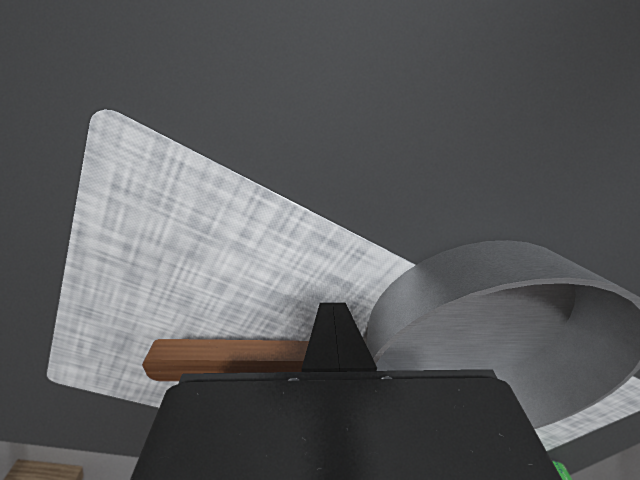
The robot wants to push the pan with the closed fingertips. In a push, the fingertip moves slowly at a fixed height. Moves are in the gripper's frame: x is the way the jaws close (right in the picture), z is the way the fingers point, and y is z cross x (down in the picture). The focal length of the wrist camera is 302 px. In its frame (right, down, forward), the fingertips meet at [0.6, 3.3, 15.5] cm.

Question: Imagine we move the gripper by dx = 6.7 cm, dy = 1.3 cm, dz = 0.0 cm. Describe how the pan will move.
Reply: It slides, and turns clockwise by about 15° (seen from above).

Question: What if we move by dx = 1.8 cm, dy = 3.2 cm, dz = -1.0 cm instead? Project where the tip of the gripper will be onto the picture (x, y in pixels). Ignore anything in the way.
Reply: [364, 358]
